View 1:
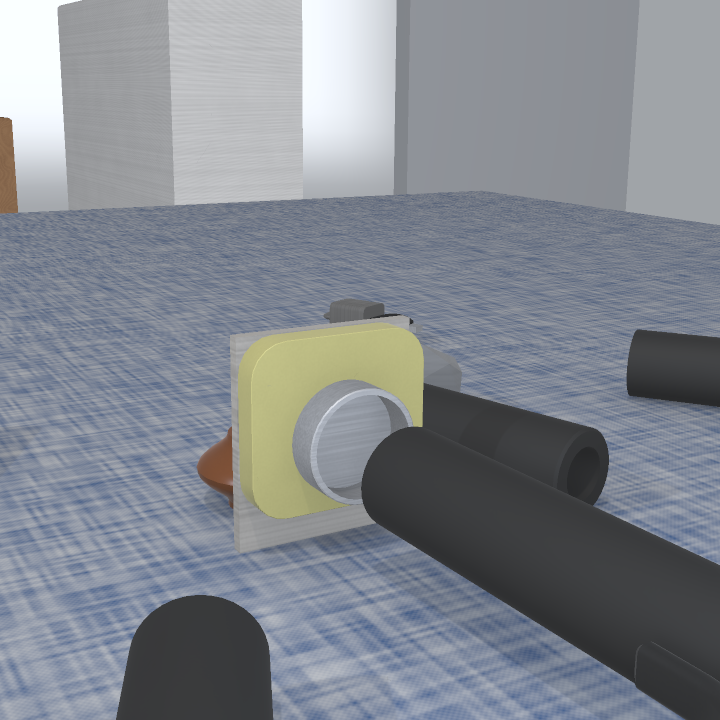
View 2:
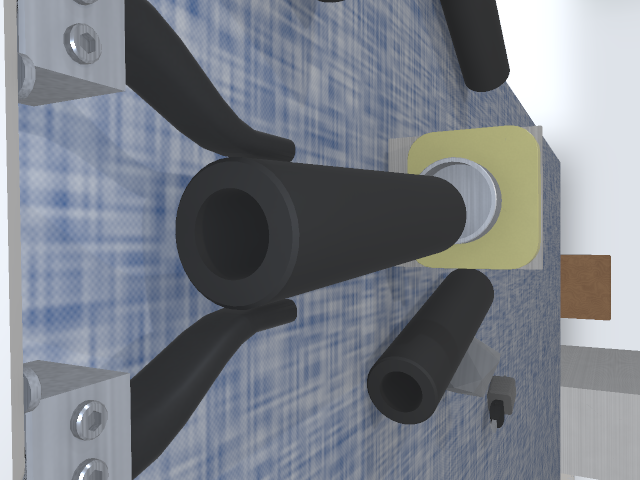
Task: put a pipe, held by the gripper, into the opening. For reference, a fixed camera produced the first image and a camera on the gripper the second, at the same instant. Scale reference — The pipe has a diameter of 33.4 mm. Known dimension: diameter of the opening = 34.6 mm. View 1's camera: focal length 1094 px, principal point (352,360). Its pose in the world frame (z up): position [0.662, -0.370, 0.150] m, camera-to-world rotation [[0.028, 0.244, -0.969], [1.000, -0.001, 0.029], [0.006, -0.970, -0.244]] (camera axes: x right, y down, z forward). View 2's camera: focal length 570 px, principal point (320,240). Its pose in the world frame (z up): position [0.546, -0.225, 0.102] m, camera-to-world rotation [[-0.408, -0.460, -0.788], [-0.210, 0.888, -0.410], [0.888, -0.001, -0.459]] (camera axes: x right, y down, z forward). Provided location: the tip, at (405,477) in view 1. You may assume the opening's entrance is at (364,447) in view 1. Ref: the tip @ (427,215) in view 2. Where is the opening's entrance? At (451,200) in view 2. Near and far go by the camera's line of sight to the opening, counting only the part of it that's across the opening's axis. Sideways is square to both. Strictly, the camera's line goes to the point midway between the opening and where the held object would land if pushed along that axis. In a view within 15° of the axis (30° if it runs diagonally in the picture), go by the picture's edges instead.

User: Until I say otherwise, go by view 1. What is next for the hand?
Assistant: Swing the pipe's rear end 3° to the near side, pivoting on its tip. Move the pipe 2 mm toward the top of the picture and 9 mm to the near side. Then push it straight in.
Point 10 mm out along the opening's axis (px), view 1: (380,456)
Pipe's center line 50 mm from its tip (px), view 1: (511,535)
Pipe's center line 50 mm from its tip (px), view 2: (382,219)
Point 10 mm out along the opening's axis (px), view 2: (445,199)
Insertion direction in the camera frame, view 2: [0.46, -0.02, 0.89]
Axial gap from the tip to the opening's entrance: 14 mm
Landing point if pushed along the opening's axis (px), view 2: (436,215)
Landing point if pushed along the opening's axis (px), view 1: (381,464)
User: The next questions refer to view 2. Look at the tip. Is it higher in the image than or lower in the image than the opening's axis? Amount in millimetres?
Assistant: Lower, 7 mm
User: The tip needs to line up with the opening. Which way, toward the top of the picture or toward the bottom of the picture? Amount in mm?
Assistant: Up, 7 mm
